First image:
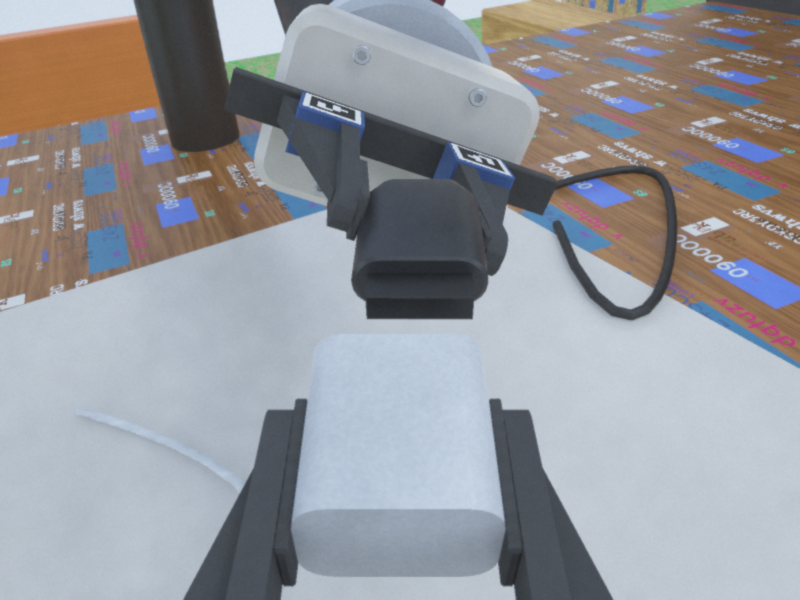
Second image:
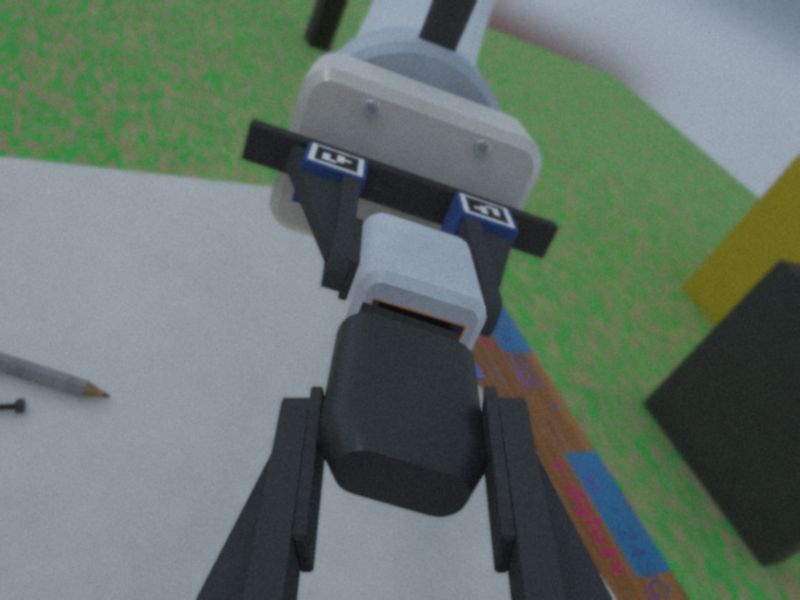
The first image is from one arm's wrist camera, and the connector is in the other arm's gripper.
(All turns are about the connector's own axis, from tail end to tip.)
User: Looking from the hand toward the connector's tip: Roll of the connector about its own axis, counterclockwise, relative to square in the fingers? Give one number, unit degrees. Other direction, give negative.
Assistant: -21

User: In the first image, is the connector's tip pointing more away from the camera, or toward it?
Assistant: Toward

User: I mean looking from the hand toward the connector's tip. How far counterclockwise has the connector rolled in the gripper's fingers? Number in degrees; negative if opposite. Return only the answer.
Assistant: -21

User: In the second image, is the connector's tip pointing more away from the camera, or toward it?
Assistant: Away
